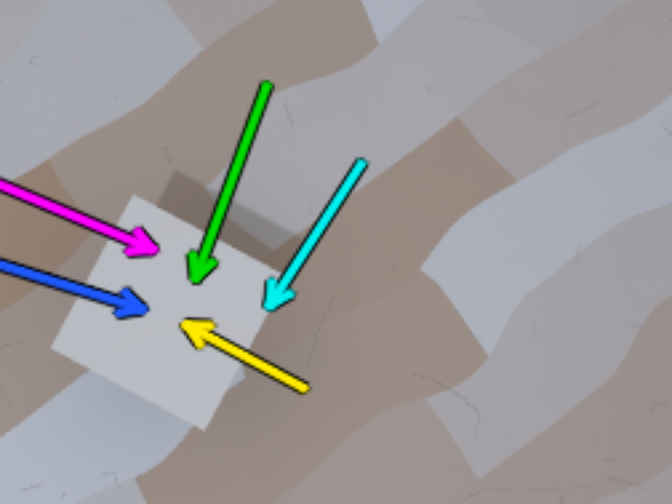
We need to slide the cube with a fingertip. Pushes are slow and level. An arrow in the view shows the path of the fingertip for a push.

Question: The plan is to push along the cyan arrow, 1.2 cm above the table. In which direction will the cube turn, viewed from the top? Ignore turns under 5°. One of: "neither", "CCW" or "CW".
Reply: CW
